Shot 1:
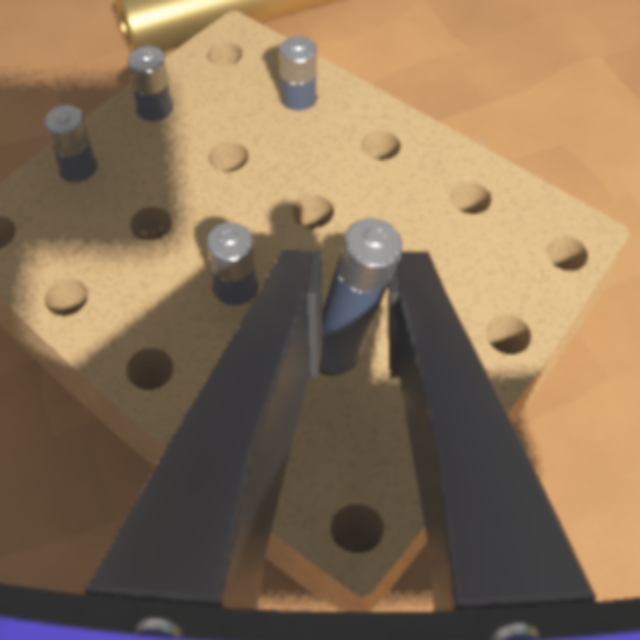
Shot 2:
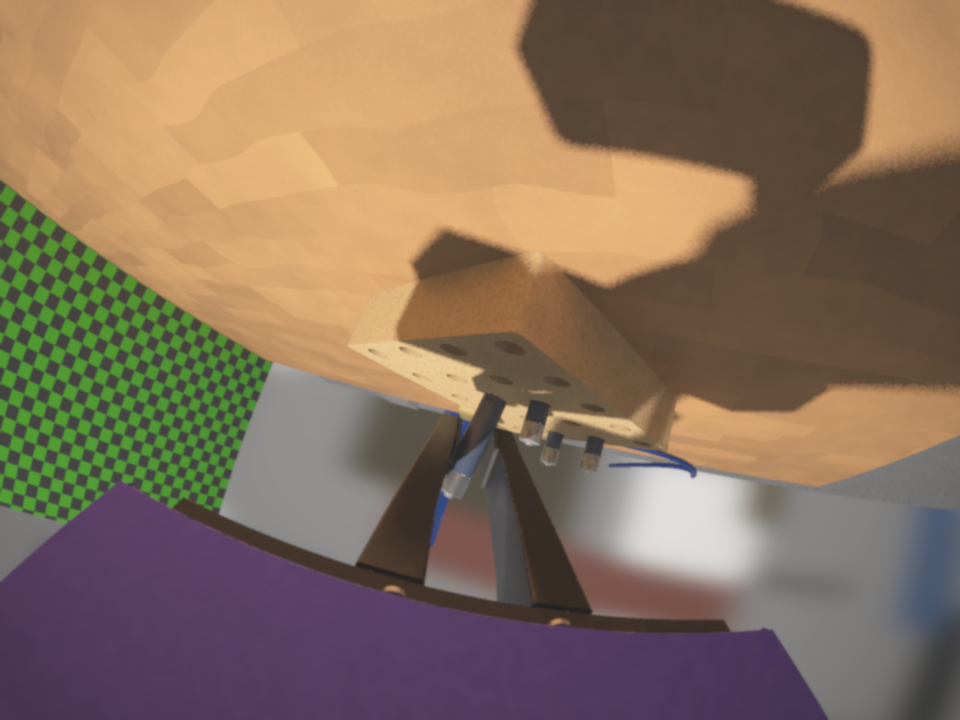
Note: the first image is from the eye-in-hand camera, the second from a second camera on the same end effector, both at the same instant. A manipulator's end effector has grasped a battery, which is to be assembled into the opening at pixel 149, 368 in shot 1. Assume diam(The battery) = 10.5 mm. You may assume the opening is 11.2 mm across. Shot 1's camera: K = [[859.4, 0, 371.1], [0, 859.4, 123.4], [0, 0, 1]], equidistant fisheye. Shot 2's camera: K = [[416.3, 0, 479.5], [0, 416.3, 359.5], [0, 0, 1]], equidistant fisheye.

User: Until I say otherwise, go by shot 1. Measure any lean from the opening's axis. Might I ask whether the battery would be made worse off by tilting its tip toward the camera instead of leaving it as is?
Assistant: No
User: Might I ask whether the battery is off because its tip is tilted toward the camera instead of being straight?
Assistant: No
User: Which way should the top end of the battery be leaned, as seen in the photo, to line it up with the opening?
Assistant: Left
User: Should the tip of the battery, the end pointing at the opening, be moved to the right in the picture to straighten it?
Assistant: Yes
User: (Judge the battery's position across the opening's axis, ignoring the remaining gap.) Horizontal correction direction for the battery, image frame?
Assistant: left
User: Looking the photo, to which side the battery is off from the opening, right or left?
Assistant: Right
